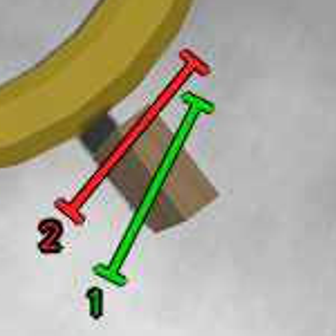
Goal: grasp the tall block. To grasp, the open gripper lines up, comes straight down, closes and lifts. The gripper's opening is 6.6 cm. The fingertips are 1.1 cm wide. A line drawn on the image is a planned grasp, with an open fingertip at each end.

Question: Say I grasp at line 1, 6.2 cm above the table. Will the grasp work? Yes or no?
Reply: Yes
